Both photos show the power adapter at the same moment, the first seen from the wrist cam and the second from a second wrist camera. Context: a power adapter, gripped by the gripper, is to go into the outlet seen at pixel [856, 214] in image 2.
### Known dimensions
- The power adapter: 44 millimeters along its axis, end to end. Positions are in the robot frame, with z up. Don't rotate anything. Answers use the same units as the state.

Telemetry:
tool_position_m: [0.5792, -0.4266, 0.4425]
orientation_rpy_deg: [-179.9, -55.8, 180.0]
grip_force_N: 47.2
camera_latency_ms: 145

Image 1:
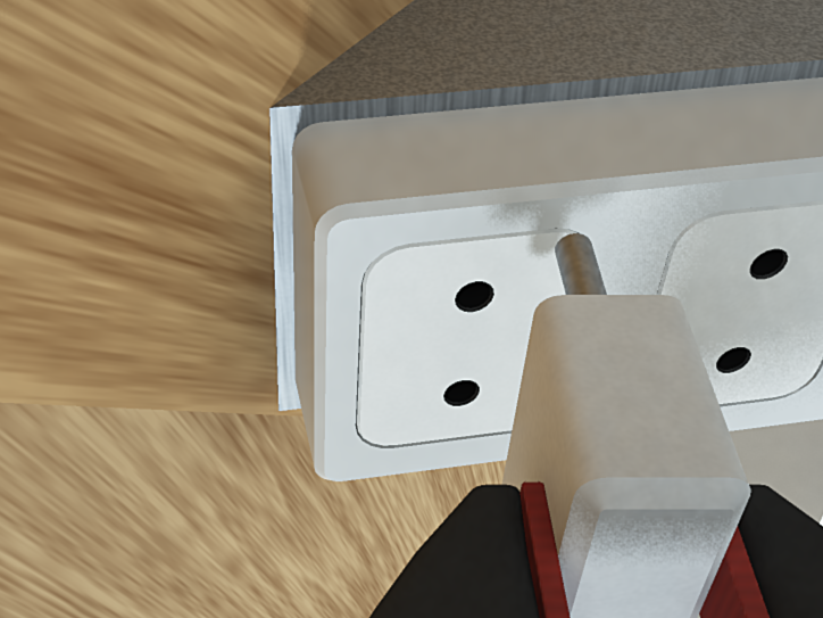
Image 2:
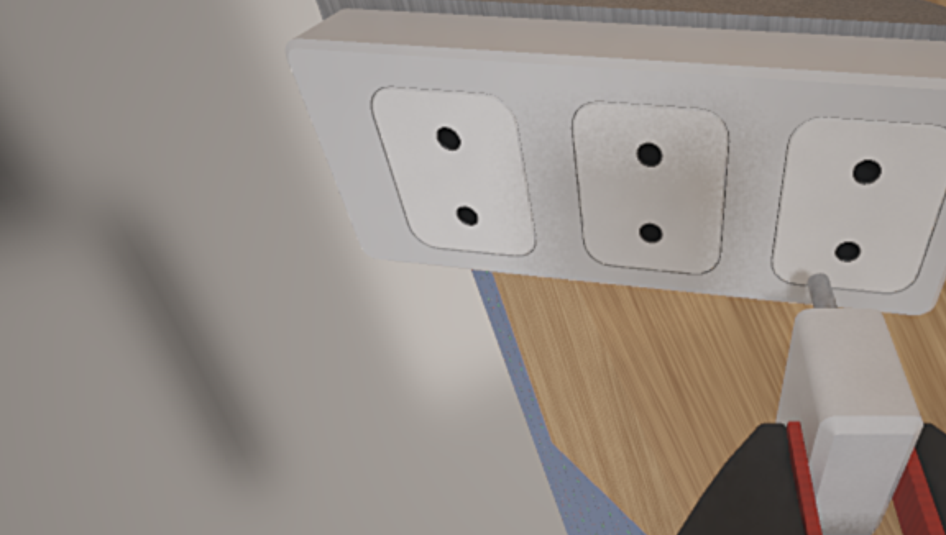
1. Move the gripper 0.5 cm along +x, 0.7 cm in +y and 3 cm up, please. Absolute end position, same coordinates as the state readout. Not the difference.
[0.5842, -0.4196, 0.4725]
